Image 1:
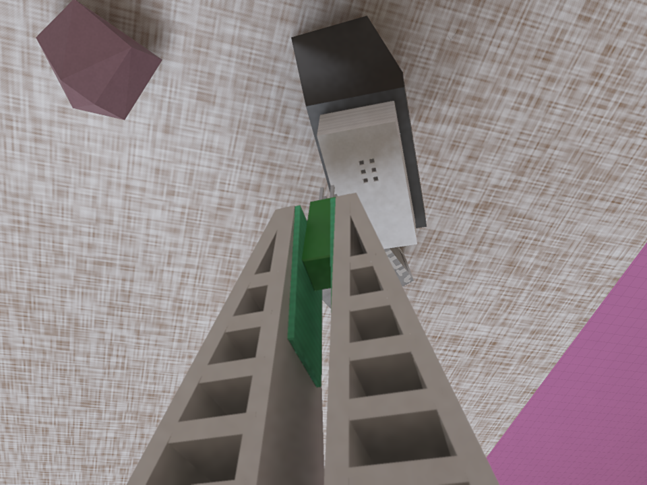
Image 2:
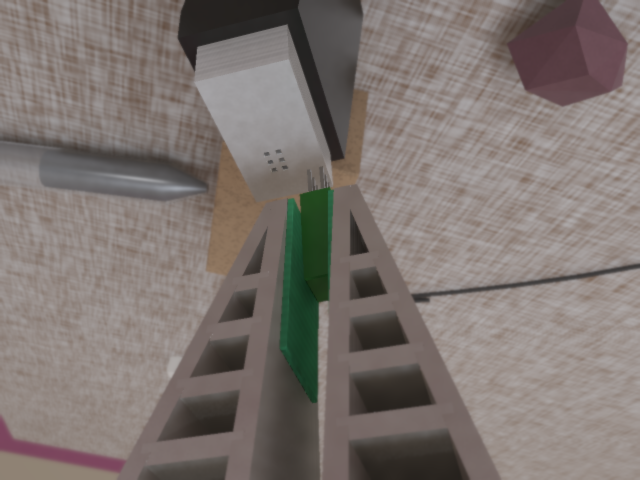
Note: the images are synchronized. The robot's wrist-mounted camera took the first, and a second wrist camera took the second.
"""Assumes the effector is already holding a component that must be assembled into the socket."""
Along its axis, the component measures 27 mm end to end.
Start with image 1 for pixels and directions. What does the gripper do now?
Twist the component 2° clockwise, as seen from its rear end. Shift the component 8.7 mm right and 2.8 mm toward the camera. Then slide it straight in.
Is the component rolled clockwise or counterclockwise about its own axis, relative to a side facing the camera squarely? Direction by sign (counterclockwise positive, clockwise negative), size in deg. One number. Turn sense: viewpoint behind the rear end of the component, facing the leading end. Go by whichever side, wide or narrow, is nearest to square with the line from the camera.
+20
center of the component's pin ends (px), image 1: (330, 196)
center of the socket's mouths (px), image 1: (368, 171)
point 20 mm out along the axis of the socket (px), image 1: (368, 221)
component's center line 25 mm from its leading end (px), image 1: (323, 268)
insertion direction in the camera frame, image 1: [0.07, -0.63, 0.77]
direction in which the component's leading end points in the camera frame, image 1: [0.07, -0.63, 0.77]
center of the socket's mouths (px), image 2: (276, 161)
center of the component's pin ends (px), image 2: (318, 177)
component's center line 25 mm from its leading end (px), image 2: (326, 280)
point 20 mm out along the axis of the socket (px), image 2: (277, 236)
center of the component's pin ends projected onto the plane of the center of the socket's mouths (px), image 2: (316, 150)
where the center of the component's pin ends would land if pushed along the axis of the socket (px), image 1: (332, 178)
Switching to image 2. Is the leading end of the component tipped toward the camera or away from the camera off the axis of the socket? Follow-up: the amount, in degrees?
0°
